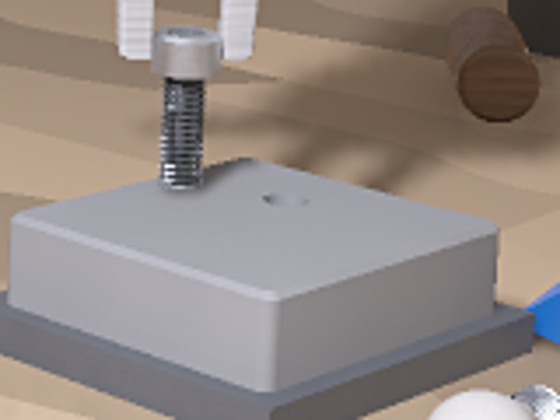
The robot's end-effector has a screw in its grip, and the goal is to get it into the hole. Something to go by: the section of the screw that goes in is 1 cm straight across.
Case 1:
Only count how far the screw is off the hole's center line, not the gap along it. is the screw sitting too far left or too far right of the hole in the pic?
too far left

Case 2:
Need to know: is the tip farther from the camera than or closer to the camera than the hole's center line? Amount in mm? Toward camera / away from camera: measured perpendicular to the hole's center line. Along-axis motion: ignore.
Can't tell exactly from this view: probably between 2.0 mm closer and 11.0 mm farther. I'd look again from closer, or from another side.
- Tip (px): [179, 183]
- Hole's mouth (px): [286, 200]
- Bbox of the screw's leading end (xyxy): [157, 177, 201, 189]
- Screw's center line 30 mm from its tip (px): [185, 51]
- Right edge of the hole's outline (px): [309, 201]
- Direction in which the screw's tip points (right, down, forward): [-0.04, 0.99, 0.14]
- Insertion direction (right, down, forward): [-0.04, 0.99, 0.14]
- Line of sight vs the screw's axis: 75°
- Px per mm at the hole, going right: 4.6
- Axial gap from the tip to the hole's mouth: 1.8 mm
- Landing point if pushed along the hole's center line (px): [179, 191]
